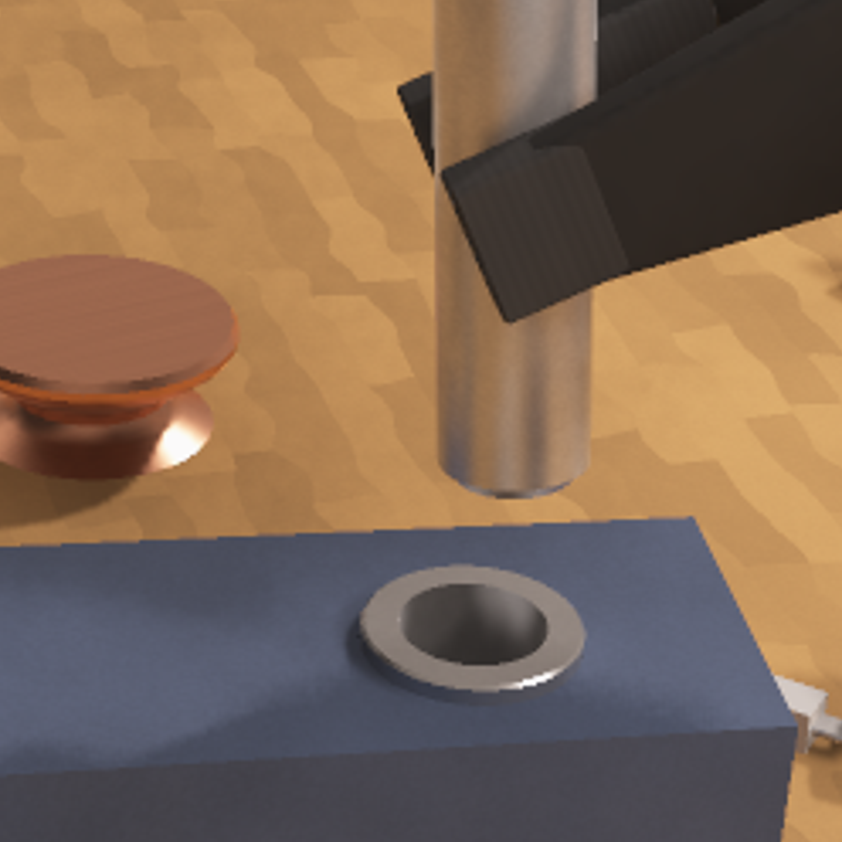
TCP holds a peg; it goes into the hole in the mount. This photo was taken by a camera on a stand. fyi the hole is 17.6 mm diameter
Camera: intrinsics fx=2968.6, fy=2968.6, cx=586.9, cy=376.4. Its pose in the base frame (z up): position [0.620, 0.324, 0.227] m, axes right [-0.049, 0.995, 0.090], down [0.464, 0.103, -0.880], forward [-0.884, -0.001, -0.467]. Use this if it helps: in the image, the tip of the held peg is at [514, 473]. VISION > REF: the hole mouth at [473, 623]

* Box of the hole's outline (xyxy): [398, 583, 548, 665]
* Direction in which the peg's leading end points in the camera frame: [-0.01, 0.92, 0.40]
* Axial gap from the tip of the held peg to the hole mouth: 21.7 mm
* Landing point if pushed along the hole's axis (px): [499, 635]

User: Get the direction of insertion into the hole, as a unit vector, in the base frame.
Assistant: [0.00, 0.00, -1.00]

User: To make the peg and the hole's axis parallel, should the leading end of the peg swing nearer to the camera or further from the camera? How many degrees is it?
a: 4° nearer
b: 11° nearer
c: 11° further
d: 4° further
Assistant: d

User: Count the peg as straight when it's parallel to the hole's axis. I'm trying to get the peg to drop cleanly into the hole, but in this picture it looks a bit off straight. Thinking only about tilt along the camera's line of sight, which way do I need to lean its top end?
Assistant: Toward the camera

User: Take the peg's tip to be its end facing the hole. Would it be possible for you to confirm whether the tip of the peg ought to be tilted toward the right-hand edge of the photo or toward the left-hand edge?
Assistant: It ought to be tilted toward the left-hand edge.

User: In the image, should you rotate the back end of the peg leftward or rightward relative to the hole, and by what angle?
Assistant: Rightward, 5°

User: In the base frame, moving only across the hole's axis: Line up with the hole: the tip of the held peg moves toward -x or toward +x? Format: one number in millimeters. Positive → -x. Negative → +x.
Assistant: 1.9

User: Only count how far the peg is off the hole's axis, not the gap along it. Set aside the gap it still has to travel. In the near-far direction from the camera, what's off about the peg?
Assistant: It's too near the camera.

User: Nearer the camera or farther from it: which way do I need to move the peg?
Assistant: Farther from it.

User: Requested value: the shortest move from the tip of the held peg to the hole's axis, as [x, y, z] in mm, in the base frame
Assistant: [-1.9, -3.2, 0.0]

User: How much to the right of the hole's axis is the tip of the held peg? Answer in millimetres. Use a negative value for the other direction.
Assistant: 3.1

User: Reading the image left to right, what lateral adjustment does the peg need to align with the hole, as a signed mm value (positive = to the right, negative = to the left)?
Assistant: -3.1 mm

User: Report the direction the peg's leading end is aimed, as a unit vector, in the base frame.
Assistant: [0.07, 0.08, -0.99]
